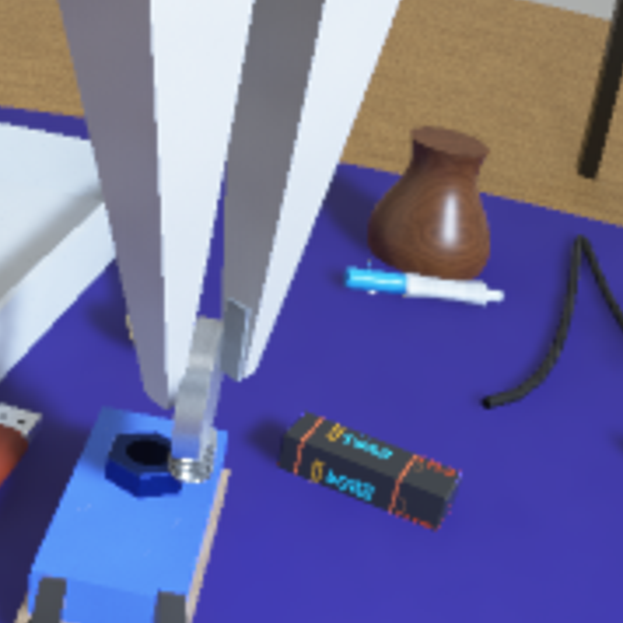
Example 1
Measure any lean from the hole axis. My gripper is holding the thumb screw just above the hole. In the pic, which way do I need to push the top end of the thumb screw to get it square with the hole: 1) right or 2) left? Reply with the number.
1

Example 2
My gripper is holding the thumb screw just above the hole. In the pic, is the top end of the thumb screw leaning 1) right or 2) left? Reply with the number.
2

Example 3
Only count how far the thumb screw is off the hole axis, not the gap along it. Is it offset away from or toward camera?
Toward

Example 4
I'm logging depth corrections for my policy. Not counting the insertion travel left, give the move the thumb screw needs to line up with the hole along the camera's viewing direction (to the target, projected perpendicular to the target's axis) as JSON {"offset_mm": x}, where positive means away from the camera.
{"offset_mm": 5.6}

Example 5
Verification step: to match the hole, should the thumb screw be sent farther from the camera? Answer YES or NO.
YES

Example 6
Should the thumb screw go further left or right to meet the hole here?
left
